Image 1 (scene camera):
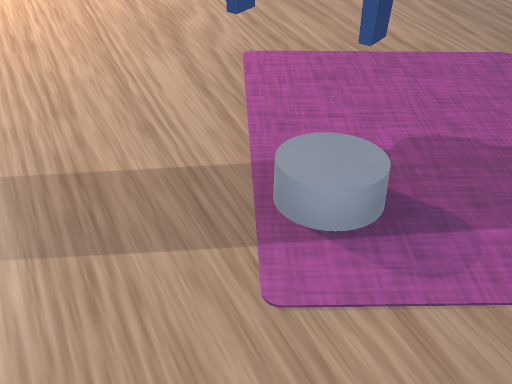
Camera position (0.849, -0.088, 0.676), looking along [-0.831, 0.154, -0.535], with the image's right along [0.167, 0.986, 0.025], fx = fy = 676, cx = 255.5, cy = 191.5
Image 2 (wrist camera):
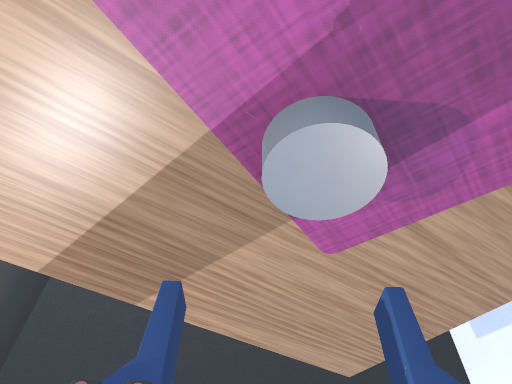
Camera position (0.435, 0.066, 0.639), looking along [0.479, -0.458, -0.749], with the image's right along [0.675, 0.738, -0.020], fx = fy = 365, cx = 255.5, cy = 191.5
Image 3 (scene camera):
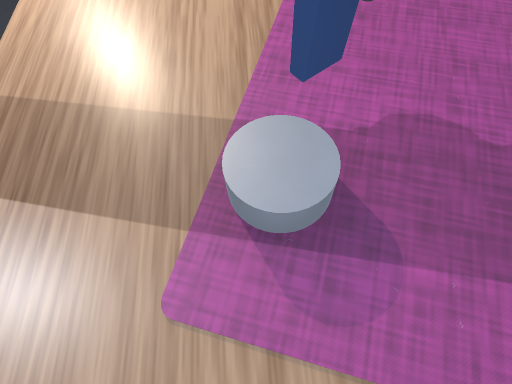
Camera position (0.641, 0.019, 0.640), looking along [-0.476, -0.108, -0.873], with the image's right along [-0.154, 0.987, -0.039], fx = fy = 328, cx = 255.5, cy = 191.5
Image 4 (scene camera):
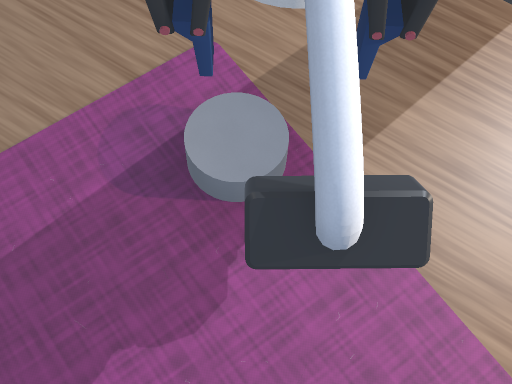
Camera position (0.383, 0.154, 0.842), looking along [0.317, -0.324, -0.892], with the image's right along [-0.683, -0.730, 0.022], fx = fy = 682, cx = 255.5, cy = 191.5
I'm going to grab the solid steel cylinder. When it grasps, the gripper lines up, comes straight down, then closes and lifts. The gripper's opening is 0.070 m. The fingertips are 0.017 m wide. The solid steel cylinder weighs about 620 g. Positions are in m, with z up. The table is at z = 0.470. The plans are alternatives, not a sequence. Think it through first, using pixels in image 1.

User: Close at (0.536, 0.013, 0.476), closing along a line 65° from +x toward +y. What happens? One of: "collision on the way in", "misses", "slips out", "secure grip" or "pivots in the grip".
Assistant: Open fingertips: (270, 174) and (392, 194)
Their height above the table: 0.006 m
Way in: clear.
The fingers overlap it by 0.020 m from their tips.
Width at the pads: 0.062 m
Once gripped, the pads press on it head-on.
Weight: about 620 g
Center of mass: (330, 179), 0.006 m horizontally from the middle of where it's gripped
The pads can hold that.
Answer: secure grip

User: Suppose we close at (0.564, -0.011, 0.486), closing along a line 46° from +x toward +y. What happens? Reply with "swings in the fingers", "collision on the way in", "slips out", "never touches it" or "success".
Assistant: Open fingertips: (246, 177) and (362, 221)
Their height above the table: 0.016 m
Way in: clear.
The fingers overlap it by 0.010 m from their tips.
They meet a corner or a slope.
That's too steep for friction to hold.
Answer: slips out

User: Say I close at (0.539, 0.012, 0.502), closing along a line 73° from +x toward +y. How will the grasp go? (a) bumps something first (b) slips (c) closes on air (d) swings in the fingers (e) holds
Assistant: Open fingertips: (269, 141) and (398, 152)
Their height above the table: 0.032 m
Way in: clear.
Between the pads: nothing. They close 0.006 m short of it.
Answer: c

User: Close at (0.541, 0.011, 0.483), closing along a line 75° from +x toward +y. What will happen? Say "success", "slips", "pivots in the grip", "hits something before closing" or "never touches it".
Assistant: Open fingertips: (267, 173) and (394, 182)
Their height above the table: 0.013 m
Way in: clear.
The fingers overlap it by 0.012 m from their tips.
Width at the pads: 0.062 m
Once gripped, the pads press on it head-on.
Weight: about 620 g
Center of mass: (330, 179), 0.000 m horizontally from the middle of where it's gripped
The pads can hold that.
Answer: success

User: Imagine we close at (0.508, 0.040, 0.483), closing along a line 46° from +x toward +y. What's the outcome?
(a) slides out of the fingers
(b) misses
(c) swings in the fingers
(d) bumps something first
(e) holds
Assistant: Open fingertips: (312, 130) and (417, 164)
Their height above the table: 0.013 m
Way in: clear.
Between the pads: nothing. They close 0.004 m to the side of it.
Answer: b
